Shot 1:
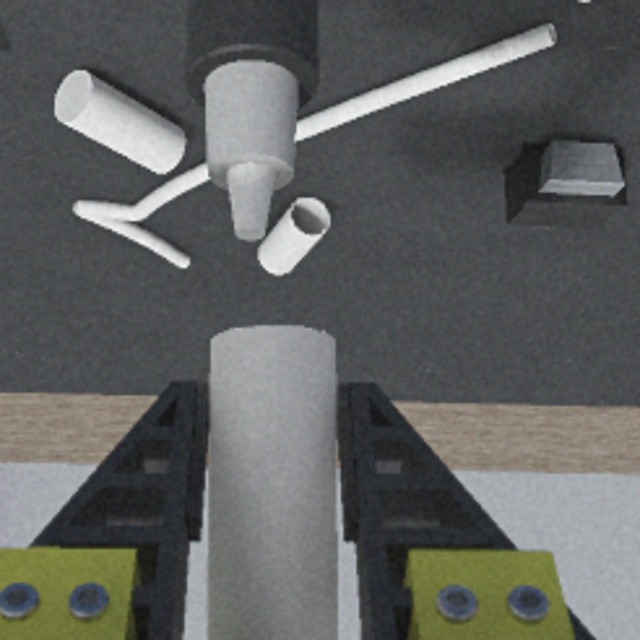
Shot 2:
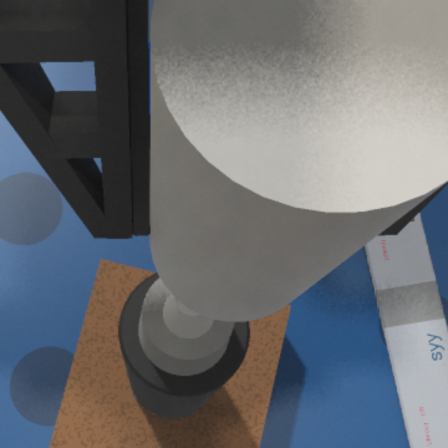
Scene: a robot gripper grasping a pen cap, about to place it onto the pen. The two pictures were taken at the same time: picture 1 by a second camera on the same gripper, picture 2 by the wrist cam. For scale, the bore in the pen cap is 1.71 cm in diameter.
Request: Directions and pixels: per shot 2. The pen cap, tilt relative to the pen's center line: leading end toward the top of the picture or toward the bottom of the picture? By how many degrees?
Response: 3.3° up
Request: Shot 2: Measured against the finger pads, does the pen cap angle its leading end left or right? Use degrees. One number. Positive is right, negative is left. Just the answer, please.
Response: 0.0
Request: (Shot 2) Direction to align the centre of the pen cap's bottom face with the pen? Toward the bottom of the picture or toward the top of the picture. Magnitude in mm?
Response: 3.1 mm down
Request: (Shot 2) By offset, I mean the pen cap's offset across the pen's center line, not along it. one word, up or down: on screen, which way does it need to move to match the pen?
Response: down
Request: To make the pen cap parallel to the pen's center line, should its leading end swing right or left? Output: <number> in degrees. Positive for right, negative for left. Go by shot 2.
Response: 0.0
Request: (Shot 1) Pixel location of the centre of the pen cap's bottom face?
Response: [273, 340]
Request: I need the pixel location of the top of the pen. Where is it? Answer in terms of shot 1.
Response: [250, 234]
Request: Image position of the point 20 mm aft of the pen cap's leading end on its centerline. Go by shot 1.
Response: [272, 471]
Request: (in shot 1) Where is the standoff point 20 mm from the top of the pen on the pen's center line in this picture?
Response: [249, 354]
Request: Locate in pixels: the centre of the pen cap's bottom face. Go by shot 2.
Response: [234, 238]
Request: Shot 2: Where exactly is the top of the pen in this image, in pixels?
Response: [192, 299]
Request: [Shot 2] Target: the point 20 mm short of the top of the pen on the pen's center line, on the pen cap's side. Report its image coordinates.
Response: [202, 262]
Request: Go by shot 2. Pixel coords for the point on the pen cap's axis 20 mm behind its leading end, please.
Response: [259, 187]
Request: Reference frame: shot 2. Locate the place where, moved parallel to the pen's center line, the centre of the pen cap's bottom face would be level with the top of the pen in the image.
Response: [219, 276]
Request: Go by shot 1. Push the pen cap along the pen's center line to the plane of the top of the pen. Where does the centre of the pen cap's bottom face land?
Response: [273, 226]
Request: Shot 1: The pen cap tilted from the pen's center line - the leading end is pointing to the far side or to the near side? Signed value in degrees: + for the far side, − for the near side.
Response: -3.3
